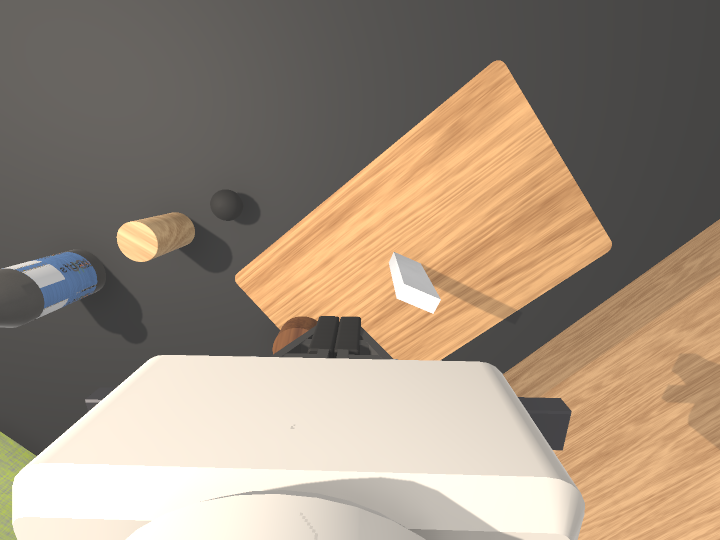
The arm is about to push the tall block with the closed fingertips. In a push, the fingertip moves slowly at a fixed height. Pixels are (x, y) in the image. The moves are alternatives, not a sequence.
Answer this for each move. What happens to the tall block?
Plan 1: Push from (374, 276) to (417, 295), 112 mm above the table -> It starts to tip over.
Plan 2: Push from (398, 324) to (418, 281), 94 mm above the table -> It starts to tip over.
